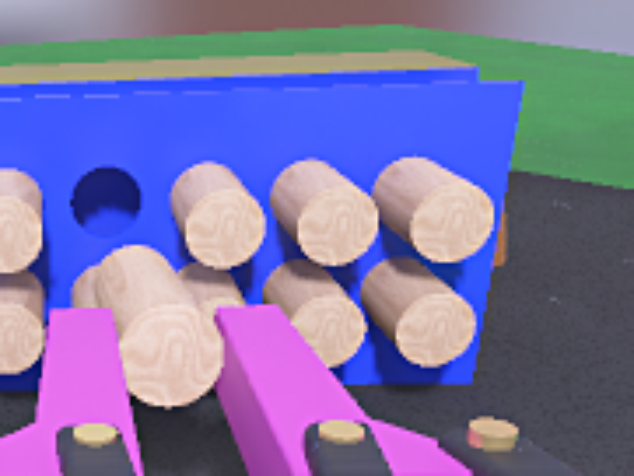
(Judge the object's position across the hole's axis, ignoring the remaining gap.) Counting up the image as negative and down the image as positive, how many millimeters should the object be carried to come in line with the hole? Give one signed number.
-7.7 mm

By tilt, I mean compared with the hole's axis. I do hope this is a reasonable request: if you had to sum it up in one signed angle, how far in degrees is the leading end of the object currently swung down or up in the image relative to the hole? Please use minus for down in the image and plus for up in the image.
-5°

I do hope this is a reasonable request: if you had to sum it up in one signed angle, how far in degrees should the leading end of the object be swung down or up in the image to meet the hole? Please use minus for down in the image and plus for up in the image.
+5°

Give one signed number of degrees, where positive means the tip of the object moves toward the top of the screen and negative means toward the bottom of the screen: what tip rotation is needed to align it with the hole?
5

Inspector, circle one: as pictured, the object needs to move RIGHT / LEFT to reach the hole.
Left

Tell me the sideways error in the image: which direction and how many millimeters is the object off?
Right, 3.6 mm
